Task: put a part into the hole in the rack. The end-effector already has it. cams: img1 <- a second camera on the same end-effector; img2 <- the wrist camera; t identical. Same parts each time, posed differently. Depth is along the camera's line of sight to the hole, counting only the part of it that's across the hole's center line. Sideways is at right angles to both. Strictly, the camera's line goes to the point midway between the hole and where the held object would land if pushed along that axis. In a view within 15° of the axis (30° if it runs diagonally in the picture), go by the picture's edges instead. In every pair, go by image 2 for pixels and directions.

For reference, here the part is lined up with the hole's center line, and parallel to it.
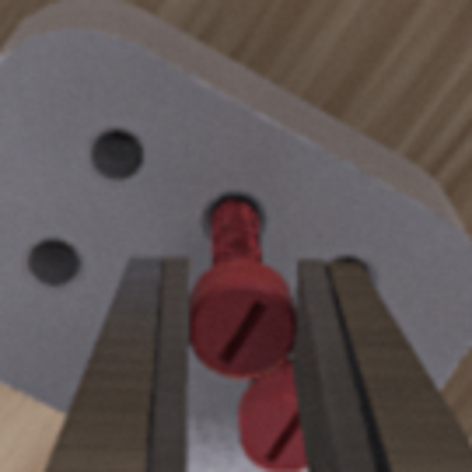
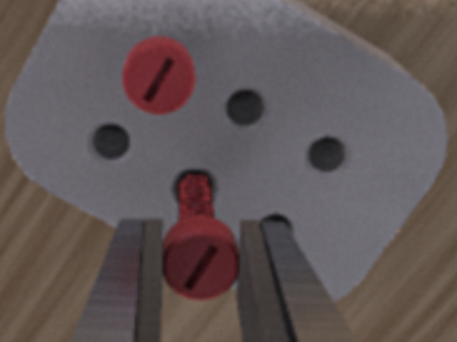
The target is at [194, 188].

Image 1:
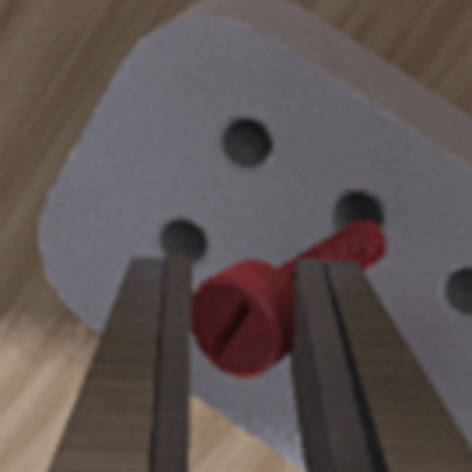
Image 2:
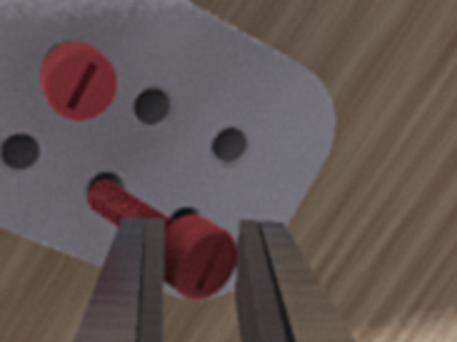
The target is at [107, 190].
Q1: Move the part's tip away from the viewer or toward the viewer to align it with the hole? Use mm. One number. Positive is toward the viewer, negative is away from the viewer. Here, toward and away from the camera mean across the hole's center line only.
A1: -1.5

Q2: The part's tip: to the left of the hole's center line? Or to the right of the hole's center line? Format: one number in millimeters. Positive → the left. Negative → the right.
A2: 1.0

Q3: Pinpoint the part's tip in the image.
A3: [101, 195]

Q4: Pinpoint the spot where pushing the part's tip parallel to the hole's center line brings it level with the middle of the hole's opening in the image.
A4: [96, 186]

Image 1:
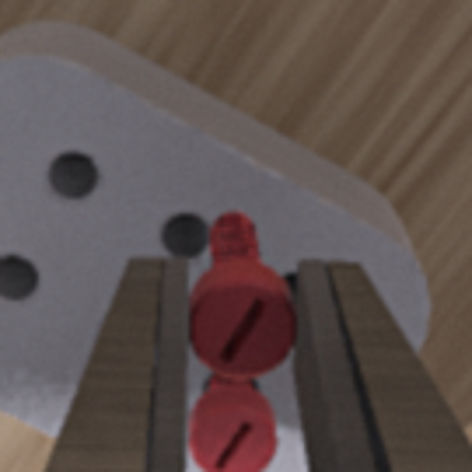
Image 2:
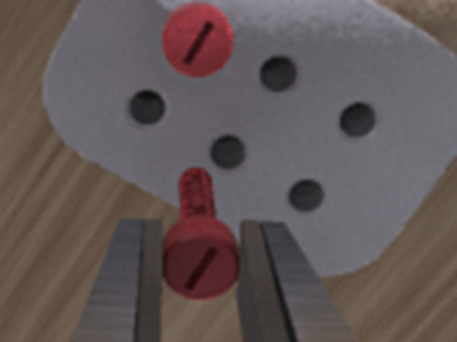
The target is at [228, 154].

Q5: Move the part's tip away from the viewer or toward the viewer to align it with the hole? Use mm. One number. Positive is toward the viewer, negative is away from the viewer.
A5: 1.9

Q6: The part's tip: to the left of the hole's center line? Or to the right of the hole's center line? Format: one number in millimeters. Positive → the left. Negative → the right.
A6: 5.4

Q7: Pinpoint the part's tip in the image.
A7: [195, 181]

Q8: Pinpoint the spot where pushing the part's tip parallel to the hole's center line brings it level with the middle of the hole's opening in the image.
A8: [194, 170]

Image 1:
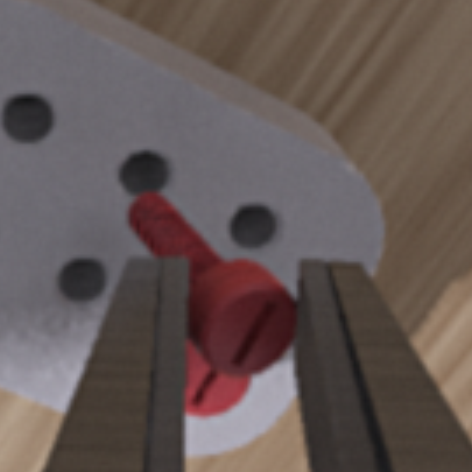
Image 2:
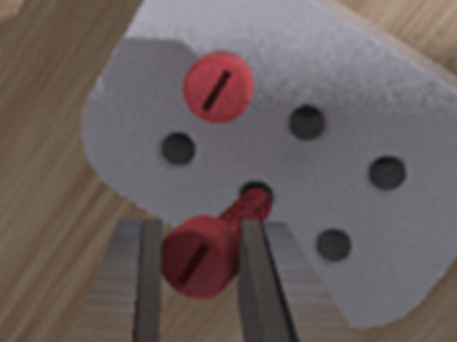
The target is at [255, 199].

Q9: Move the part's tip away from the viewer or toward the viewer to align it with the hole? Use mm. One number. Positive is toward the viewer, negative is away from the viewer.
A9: -1.6

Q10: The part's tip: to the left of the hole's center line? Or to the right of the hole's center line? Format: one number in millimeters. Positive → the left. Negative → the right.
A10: -0.3

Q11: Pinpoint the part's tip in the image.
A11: [256, 204]

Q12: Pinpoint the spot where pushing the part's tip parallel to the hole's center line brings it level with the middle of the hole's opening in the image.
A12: [259, 190]

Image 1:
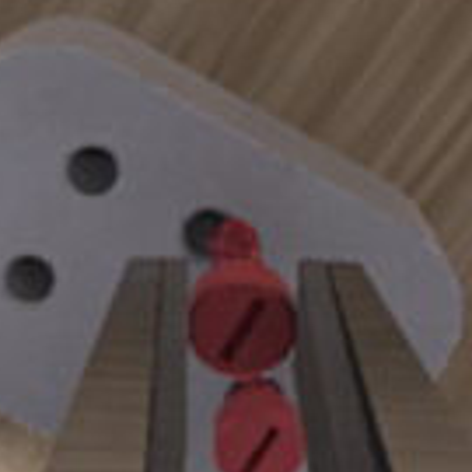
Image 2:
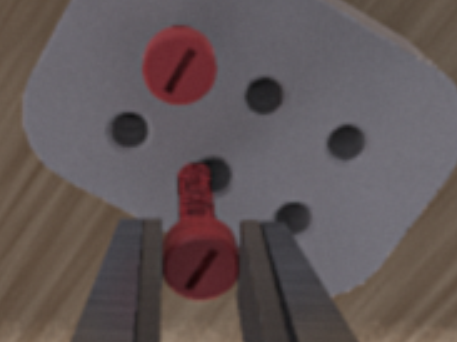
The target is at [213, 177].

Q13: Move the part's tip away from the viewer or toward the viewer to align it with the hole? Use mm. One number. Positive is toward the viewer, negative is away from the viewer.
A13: -0.5

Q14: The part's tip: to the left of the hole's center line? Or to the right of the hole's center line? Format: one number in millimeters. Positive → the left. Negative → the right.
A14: 2.8

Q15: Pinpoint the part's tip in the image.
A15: [194, 176]

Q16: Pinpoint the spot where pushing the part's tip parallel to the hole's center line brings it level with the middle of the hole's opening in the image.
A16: [194, 175]

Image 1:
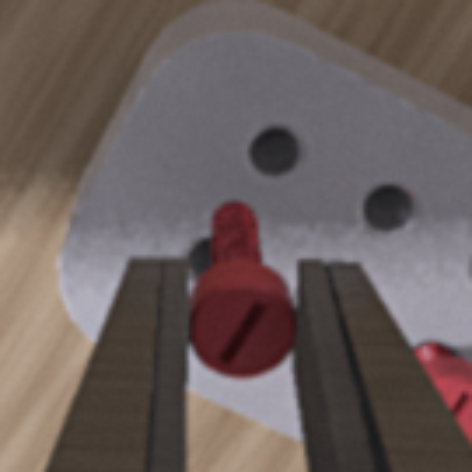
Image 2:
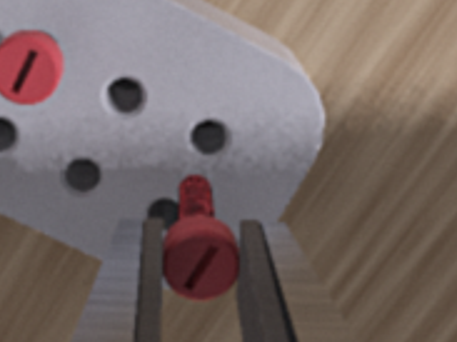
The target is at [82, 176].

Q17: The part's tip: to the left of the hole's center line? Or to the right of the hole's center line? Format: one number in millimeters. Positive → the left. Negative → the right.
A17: -17.0

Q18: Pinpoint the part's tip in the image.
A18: [194, 189]

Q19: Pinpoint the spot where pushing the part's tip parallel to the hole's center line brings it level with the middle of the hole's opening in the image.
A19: [194, 179]
